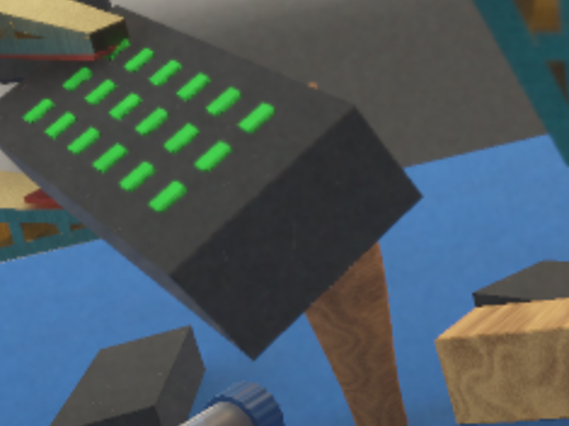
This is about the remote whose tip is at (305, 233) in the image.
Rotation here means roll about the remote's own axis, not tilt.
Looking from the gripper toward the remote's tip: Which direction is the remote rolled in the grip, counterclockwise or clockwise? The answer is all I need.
Clockwise
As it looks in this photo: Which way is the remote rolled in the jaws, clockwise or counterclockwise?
Counterclockwise
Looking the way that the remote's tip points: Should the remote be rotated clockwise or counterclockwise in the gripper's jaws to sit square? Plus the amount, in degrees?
27° counterclockwise
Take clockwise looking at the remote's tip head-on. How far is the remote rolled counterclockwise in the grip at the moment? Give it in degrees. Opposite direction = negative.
27
